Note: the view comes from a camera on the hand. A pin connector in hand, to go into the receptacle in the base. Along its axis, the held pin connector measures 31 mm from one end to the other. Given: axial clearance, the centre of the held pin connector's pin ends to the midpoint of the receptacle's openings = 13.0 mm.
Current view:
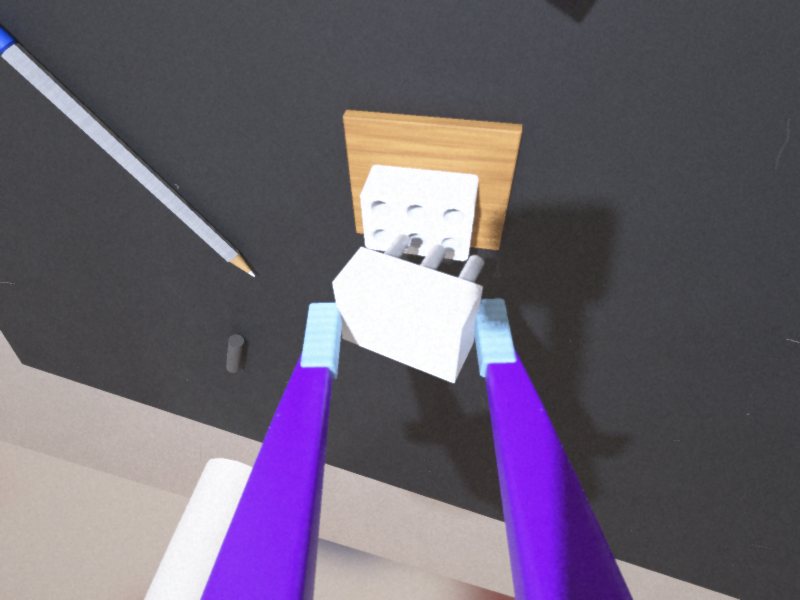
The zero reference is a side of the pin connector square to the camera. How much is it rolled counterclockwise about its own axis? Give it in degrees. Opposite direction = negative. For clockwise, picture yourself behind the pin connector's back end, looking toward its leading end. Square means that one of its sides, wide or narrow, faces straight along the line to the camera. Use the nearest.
20
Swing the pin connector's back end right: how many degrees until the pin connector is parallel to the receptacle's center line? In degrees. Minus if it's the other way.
15
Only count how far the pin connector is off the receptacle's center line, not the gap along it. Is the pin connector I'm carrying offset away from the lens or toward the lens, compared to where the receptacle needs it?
It's offset away from the lens.
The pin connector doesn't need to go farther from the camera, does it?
No, it doesn't.
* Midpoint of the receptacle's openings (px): (415, 228)
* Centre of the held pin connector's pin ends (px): (438, 264)
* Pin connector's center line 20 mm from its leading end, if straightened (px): (428, 312)
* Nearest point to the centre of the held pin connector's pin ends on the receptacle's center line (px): (408, 255)
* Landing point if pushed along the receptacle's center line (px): (444, 237)
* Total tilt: 15°
